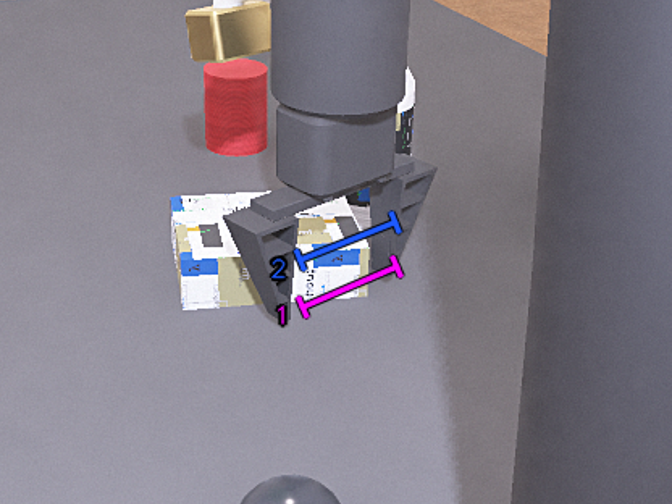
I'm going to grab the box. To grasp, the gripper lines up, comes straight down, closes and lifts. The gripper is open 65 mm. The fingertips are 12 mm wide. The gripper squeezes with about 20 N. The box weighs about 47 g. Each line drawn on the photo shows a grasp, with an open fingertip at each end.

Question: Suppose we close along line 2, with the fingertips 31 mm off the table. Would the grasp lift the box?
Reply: No.
